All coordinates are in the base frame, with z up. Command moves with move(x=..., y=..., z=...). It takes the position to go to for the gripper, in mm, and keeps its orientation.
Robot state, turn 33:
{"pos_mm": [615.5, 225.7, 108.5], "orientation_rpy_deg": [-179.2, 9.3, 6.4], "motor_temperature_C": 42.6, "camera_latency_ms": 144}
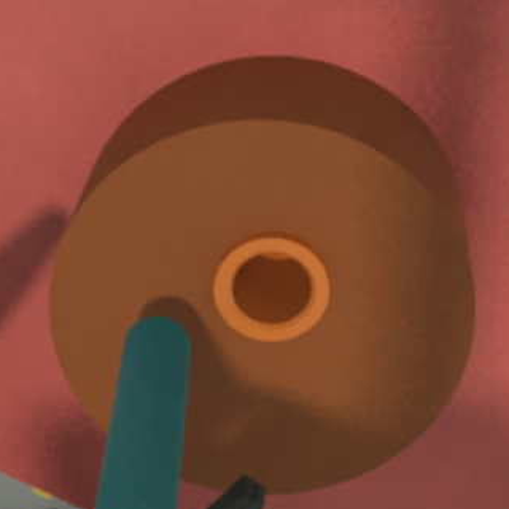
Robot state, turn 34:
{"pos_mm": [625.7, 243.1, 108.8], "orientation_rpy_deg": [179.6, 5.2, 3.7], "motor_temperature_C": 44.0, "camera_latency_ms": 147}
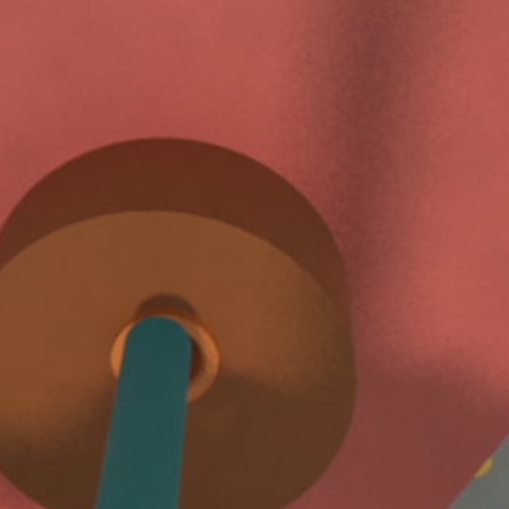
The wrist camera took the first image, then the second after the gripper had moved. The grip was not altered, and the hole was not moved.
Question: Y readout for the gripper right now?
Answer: 243.1

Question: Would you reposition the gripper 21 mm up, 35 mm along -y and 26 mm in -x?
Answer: move(x=599.7, y=208.1, z=129.8)

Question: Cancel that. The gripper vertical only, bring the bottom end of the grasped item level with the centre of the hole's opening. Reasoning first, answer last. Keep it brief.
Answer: Now at [625.7, 243.1, 108.8]
Move by [0.0, 0.0, -8.9]
x: 625.7 + 0.0 = 625.7
y: 243.1 + 0.0 = 243.1
z: 108.8 - 8.9 = 99.9
Final answer: move(x=625.7, y=243.1, z=99.9)
